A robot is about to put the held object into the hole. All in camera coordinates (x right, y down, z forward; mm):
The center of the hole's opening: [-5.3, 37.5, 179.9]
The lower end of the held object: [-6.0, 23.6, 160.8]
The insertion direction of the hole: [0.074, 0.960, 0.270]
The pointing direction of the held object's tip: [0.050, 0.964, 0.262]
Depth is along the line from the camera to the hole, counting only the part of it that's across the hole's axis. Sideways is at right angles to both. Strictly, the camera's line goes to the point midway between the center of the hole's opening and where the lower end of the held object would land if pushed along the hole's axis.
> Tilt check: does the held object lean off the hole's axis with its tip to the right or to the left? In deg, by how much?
left, 1.4 degrees

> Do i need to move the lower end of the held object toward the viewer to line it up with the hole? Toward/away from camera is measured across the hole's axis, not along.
no

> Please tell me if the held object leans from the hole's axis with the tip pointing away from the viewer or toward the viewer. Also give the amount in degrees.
toward, 0.4 degrees
